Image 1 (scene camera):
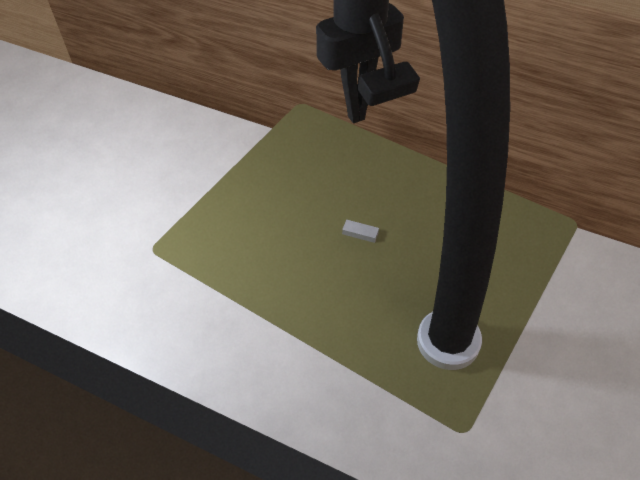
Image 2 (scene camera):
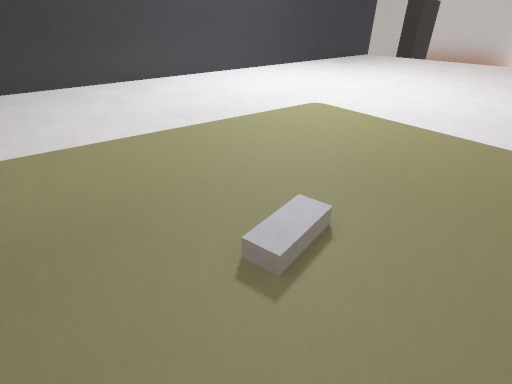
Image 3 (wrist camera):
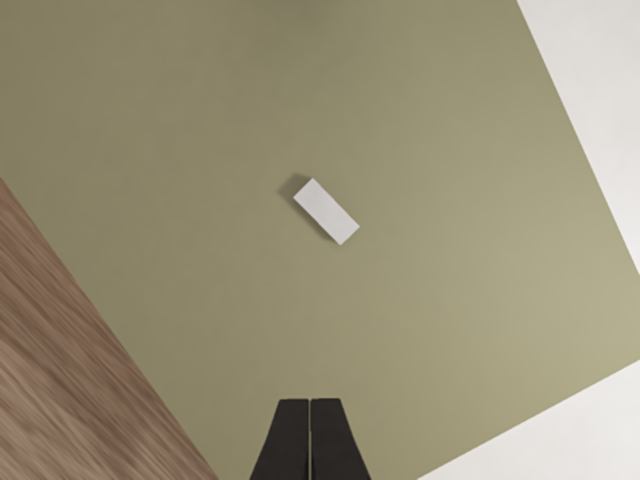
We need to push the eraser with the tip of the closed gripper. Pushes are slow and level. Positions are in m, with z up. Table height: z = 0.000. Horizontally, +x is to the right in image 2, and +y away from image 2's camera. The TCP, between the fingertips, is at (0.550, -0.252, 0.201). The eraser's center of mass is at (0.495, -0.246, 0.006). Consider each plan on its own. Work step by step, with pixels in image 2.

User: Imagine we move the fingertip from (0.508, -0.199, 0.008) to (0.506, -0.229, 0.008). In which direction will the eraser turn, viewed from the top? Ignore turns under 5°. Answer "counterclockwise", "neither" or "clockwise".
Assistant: Center of mass: (290, 229)
Path: (302, 186) to (307, 210)
Looking along the push, its line passes 0.011 m left of the center of mass.
Pushing on the left turns it clockwise.
Answer: clockwise

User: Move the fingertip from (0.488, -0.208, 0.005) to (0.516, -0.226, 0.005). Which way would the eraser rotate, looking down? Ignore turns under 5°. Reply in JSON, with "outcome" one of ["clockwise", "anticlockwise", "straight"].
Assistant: Center of mass: (290, 229)
Path: (273, 196) to (321, 211)
Looking along the push, its line passes 0.028 m left of the center of mass.
Pushing on the left turns it clockwise.
Answer: {"outcome": "clockwise"}

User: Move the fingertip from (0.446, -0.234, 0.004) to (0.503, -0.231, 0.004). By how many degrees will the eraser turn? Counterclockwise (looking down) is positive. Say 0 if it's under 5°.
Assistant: Center of mass: (290, 229)
Path: (201, 218) to (301, 217)
Looking along the push, its line passes 0.015 m left of the center of mass.
Pushing on the left turns it clockwise.
Answer: -32

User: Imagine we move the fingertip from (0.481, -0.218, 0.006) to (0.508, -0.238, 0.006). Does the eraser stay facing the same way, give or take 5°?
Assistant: Center of mass: (290, 229)
Path: (263, 202) to (312, 221)
Looking along the push, its line passes 0.014 m left of the center of mass.
Pushing on the left turns it clockwise.
Answer: No.

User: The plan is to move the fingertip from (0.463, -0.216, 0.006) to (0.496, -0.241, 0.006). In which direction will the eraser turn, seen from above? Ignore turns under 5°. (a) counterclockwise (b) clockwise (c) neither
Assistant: Center of mass: (290, 229)
Path: (234, 200) to (291, 224)
Looking along the push, its line passes 0.005 m left of the center of mass.
Pushing on the left turns it clockwise.
Answer: b
